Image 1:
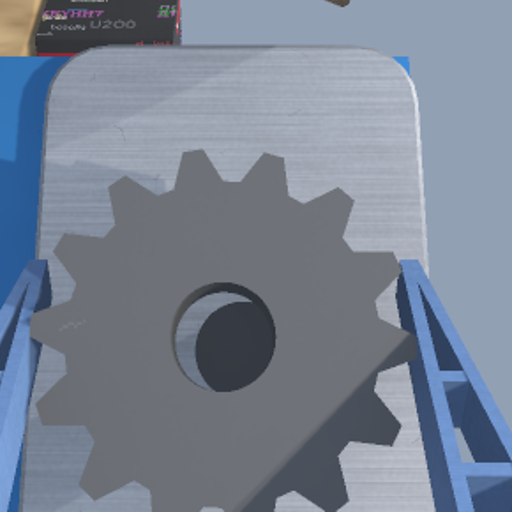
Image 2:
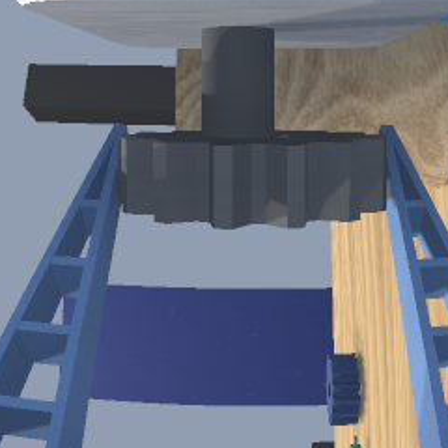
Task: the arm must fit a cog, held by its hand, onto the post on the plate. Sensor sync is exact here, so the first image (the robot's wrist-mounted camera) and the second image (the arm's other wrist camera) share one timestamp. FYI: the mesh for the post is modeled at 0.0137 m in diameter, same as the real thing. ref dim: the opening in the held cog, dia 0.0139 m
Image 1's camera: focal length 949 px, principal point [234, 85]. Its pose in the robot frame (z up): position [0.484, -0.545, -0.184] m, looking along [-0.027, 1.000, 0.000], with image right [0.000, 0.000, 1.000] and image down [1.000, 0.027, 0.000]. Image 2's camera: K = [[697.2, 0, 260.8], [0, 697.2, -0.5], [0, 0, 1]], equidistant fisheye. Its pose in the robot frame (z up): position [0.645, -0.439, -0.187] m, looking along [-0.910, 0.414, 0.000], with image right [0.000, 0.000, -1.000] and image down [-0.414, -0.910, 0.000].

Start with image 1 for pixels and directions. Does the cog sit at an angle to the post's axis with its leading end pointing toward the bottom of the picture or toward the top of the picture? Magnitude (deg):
0°

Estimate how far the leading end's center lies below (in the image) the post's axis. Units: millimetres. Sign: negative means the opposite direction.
-1.2

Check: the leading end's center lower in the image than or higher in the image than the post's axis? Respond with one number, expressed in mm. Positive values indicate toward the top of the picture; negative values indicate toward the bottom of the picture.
1.2
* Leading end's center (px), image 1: [223, 341]
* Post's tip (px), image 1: [242, 350]
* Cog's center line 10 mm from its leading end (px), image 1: [222, 337]
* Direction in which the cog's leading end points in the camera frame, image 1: [0.00, 0.31, 0.95]
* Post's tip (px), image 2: [238, 135]
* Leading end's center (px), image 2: [252, 136]
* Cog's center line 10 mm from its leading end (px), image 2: [252, 188]
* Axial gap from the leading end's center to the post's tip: 0.1 mm
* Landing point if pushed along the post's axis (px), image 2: [252, 135]
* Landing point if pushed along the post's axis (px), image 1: [223, 341]
